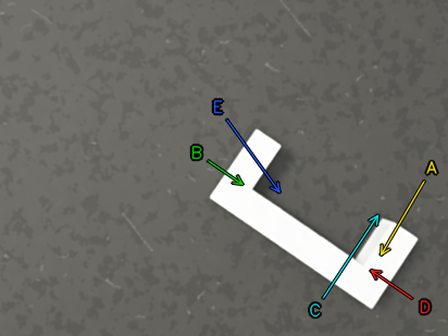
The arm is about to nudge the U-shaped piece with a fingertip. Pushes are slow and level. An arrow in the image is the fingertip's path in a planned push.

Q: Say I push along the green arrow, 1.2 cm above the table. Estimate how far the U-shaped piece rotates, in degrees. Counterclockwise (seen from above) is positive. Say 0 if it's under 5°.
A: 0
